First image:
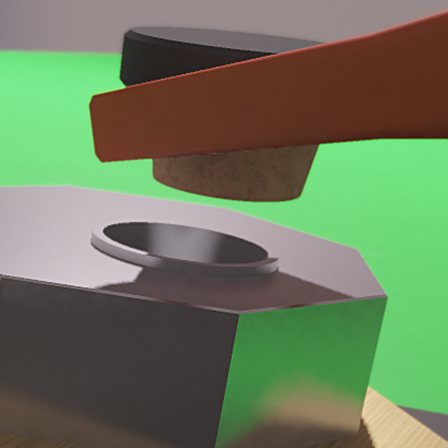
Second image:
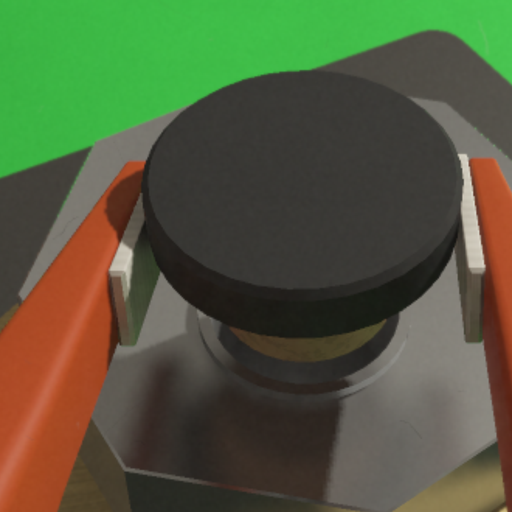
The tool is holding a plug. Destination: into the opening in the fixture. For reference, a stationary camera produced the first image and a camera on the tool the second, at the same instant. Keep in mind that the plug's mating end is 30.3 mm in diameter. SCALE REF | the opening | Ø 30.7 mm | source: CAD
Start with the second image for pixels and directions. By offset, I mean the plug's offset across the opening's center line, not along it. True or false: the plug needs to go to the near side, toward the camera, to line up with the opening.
False
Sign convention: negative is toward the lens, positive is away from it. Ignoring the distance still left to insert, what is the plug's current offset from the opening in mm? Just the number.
-6.7
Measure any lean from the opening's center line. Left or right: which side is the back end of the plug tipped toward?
Left
